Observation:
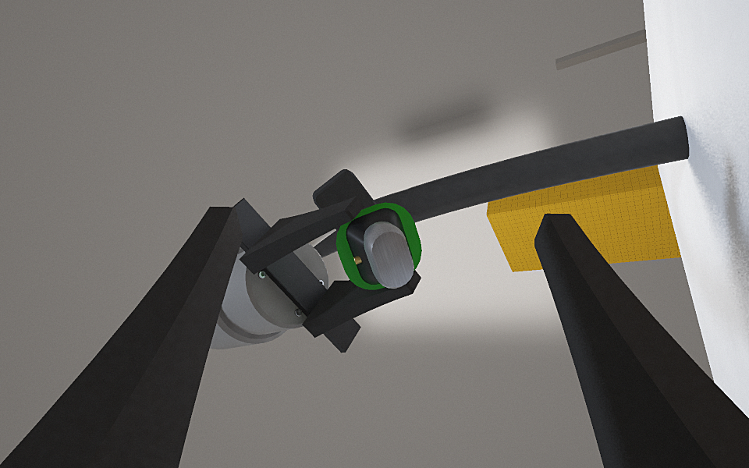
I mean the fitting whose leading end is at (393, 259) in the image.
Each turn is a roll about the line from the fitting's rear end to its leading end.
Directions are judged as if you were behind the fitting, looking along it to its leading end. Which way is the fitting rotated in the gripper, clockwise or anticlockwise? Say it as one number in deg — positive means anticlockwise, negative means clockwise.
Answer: 19
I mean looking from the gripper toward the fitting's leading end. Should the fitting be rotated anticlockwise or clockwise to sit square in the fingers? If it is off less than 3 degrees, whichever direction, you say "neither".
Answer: clockwise
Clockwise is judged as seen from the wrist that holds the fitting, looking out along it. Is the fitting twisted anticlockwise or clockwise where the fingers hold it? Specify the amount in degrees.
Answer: anticlockwise, 19 degrees
